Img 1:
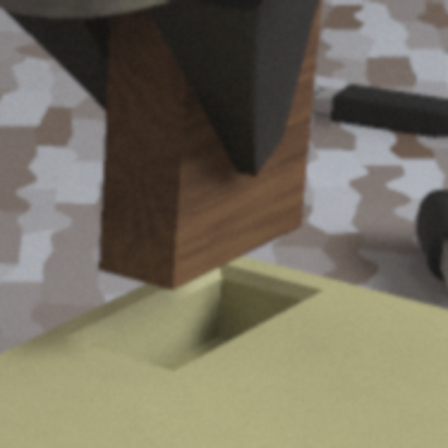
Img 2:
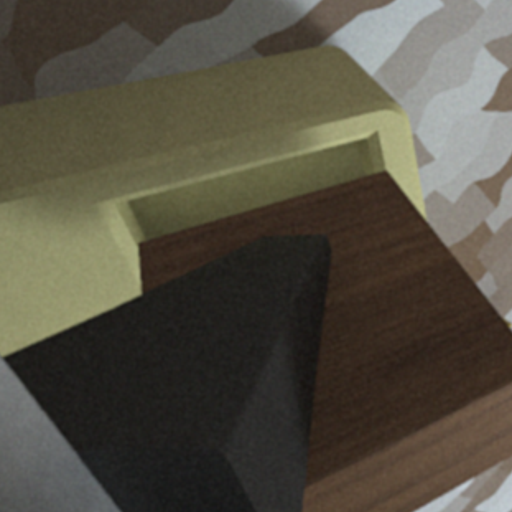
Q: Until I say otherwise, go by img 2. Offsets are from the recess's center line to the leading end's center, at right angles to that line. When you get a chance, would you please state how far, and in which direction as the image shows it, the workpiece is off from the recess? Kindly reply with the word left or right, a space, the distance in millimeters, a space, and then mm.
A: right 1.1 mm
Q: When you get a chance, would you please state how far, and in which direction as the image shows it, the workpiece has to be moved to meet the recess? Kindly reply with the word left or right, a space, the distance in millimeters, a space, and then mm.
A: left 1.1 mm
